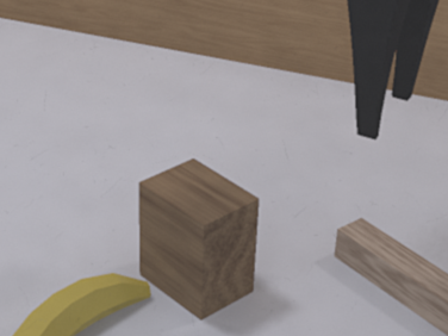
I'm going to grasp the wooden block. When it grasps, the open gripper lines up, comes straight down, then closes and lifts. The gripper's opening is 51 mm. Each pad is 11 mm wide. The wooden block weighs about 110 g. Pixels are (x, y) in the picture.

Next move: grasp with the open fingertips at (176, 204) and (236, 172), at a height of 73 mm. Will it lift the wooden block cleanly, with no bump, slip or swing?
No.
